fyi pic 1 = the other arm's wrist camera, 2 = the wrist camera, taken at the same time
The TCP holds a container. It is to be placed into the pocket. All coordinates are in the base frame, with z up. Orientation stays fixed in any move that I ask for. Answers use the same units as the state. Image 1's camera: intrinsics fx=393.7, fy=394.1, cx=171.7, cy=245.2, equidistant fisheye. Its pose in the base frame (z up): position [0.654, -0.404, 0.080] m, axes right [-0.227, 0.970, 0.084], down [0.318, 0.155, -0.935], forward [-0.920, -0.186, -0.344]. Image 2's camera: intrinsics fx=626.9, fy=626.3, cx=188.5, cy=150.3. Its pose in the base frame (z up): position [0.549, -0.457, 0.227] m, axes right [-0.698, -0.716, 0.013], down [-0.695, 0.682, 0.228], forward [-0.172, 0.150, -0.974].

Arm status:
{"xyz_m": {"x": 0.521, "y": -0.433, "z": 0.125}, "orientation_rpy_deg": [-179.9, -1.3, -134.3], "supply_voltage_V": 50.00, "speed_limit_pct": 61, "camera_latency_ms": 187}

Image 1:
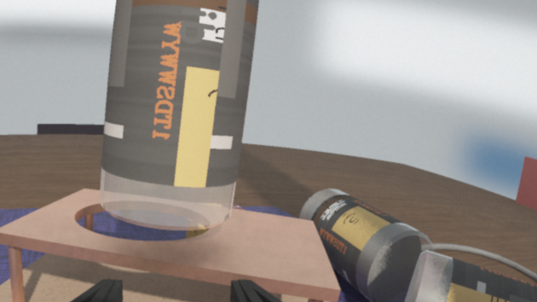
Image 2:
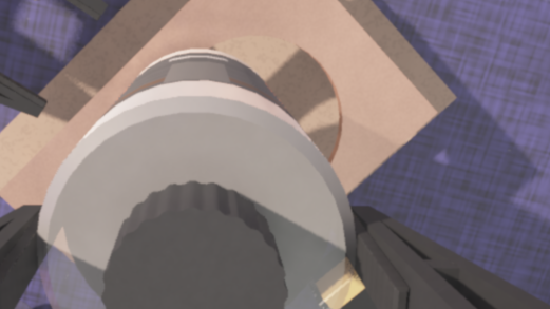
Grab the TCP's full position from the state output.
{"x": 0.521, "y": -0.433, "z": 0.125}

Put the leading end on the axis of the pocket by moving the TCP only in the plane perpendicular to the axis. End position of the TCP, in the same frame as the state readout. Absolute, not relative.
{"x": 0.509, "y": -0.445, "z": 0.125}
